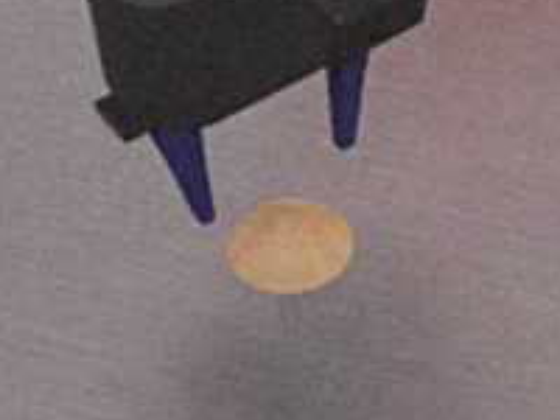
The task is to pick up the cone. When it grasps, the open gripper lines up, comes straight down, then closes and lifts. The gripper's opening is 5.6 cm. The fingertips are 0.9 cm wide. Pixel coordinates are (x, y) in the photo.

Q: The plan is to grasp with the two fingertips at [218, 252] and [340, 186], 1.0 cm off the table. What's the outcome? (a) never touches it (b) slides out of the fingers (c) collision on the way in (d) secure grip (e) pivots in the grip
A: b
